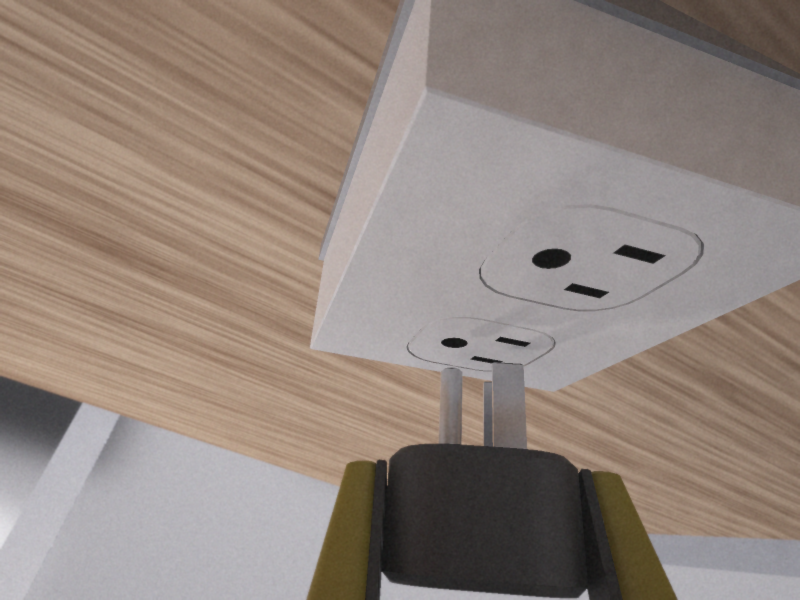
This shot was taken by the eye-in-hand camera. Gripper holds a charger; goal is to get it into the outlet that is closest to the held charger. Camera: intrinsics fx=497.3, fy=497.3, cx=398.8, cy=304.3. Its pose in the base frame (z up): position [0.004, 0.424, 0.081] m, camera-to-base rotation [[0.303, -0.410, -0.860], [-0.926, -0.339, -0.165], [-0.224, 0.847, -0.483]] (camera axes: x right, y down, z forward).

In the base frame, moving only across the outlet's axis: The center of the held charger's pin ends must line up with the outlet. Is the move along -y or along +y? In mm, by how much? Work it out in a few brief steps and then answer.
Move right ≈ 0.0 mm, along [0.43, -0.89, -0.15]
Move to the far side ≈ 0.0 mm, along [-0.90, -0.43, -0.07]
y: 0.0 × -0.89 + 0.0 × -0.43 = 0.0 mm
Answer: 0.0 mm
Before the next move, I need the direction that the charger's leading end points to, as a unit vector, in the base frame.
[0.00, 0.16, -0.99]
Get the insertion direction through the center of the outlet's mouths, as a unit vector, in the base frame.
[0.00, 0.16, -0.99]
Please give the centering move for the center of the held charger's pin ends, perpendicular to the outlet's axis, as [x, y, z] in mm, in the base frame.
[0.0, 0.0, 0.0]
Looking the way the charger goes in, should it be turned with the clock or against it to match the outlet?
With it
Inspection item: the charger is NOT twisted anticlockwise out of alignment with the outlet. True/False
False
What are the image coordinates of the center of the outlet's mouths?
(478, 347)
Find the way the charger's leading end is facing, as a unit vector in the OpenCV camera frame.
[0.07, -0.89, 0.45]
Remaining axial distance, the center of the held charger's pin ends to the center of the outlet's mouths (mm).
5.8 mm
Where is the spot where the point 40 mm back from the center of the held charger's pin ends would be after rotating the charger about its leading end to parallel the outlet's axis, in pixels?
(478, 579)
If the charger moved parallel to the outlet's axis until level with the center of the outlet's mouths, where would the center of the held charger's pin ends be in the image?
(478, 347)
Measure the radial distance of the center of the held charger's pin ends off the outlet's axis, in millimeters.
0.0 mm
